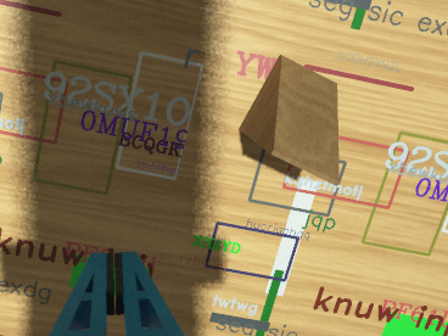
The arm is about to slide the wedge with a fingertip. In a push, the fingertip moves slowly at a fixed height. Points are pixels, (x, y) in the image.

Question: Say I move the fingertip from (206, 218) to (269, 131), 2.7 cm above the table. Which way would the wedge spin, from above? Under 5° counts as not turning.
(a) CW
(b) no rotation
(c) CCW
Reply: a
